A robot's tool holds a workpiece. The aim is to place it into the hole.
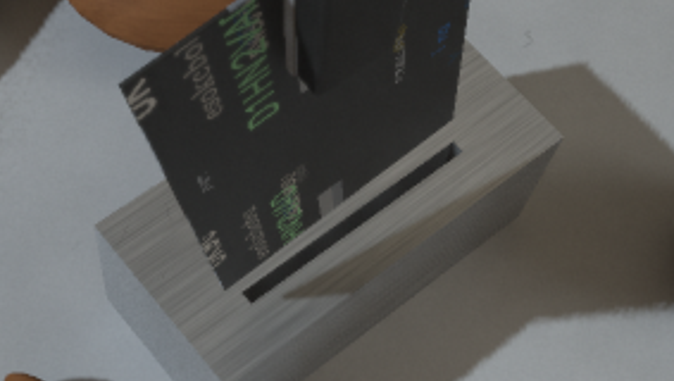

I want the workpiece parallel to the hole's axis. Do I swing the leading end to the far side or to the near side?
near side
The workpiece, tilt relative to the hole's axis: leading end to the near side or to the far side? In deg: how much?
far side, 10 degrees
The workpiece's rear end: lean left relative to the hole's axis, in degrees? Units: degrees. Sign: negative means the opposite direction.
+7
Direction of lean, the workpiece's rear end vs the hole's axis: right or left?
left
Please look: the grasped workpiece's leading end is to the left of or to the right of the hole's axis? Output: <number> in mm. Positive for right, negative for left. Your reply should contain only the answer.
-4.1
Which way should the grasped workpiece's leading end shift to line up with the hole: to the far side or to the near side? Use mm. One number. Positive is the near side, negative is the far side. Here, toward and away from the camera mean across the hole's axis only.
-5.2
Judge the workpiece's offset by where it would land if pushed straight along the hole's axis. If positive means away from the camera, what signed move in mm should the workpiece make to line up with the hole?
+5.2 mm
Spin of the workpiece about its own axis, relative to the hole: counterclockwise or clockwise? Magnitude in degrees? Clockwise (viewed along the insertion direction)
clockwise, 2 degrees
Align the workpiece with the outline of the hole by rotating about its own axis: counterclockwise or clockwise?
counterclockwise
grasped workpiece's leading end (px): [339, 202]
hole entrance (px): [356, 219]
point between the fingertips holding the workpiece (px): [323, 38]
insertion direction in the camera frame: [-0.09, 0.42, 0.90]
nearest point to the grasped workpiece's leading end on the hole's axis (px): [366, 184]
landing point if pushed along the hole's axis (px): [331, 236]
